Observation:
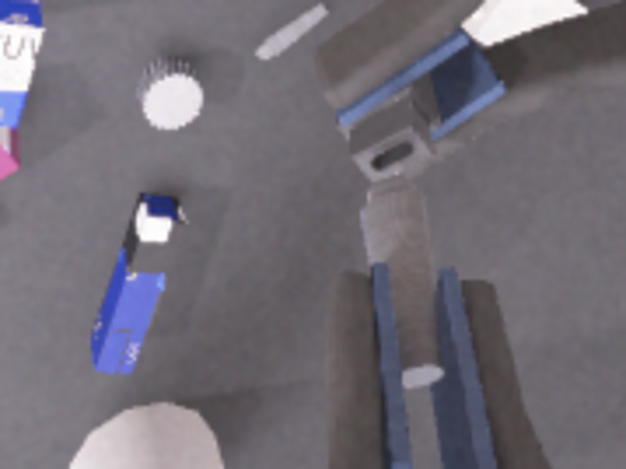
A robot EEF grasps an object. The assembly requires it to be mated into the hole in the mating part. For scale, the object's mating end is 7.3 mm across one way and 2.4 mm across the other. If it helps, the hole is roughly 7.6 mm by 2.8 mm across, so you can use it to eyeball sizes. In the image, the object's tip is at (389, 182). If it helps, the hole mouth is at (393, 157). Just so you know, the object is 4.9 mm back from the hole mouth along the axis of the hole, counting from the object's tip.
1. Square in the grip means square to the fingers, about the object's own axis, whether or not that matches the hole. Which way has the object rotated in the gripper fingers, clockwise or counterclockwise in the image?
Counterclockwise

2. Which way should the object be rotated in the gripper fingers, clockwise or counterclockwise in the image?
Clockwise

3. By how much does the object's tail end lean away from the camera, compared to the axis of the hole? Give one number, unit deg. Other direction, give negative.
-5.5

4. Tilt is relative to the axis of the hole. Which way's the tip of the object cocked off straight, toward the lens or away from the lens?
Away

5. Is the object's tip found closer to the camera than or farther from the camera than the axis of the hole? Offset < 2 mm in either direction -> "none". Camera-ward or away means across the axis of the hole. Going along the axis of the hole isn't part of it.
none

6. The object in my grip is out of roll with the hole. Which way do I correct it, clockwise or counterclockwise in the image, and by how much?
Counterclockwise, by 15.0°.

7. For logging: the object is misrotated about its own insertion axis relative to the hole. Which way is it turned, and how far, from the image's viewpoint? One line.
clockwise 15.0 degrees
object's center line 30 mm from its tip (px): (412, 343)
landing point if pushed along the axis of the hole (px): (386, 159)
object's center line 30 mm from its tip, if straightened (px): (413, 360)
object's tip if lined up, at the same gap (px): (396, 179)
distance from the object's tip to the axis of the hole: 1.2 mm
